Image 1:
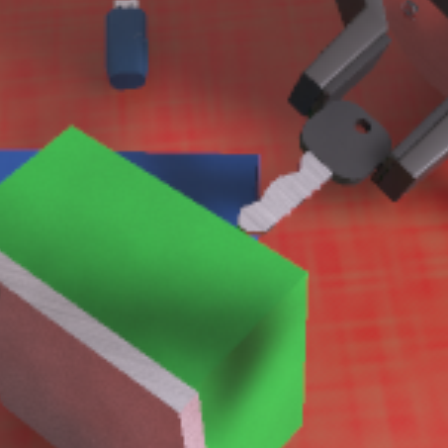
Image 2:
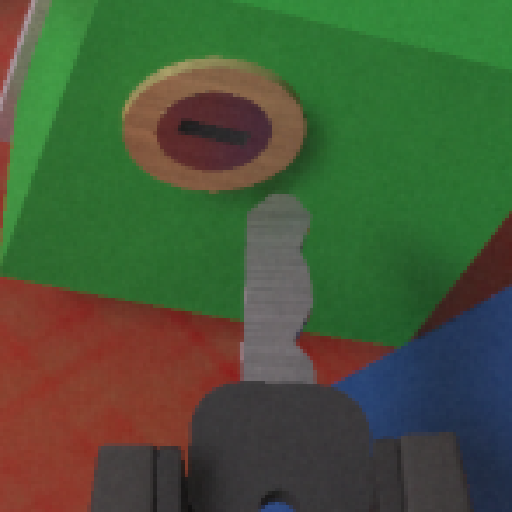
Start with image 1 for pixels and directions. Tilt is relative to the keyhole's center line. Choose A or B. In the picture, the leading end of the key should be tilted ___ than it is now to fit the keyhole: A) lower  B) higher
A
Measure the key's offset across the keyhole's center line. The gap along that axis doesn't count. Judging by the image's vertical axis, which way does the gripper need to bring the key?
Down
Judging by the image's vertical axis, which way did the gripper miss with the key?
Up
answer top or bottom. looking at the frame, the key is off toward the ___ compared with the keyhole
top
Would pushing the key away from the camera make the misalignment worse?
Yes
